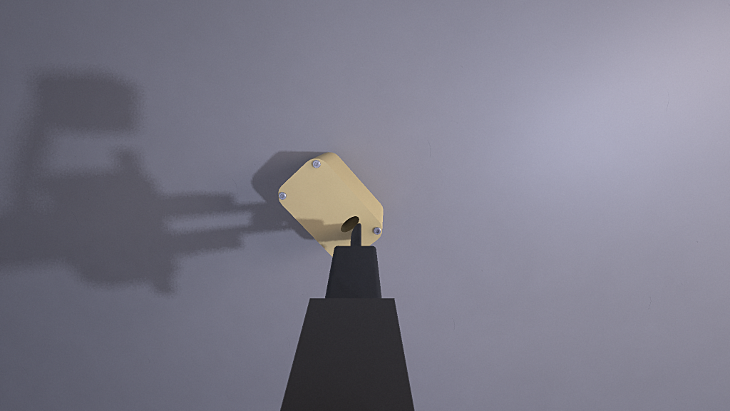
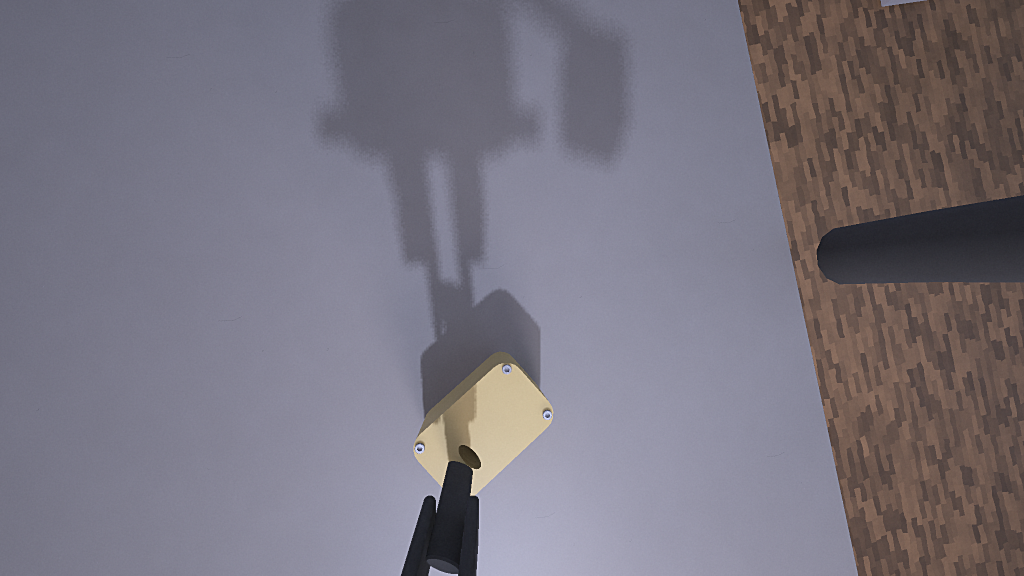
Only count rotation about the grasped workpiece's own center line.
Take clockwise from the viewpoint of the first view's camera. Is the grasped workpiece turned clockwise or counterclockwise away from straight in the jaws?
clockwise
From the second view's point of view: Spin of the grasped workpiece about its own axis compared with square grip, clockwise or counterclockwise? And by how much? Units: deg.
clockwise, 22°
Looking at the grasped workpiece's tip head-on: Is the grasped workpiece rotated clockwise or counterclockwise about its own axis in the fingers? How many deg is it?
counterclockwise, 22°
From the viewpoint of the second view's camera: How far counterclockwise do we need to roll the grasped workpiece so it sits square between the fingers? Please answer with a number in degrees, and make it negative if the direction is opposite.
+22
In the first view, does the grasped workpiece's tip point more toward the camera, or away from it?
away
